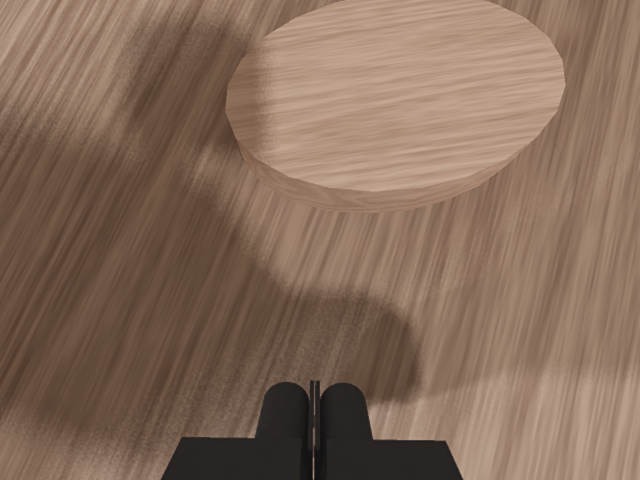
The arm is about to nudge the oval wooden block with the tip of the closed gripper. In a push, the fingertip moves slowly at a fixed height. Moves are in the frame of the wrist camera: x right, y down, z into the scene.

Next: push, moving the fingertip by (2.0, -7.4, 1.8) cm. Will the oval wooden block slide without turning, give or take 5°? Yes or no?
Yes

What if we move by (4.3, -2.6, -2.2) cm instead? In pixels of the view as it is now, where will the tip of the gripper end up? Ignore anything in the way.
(522, 330)

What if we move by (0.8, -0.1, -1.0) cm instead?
(349, 425)
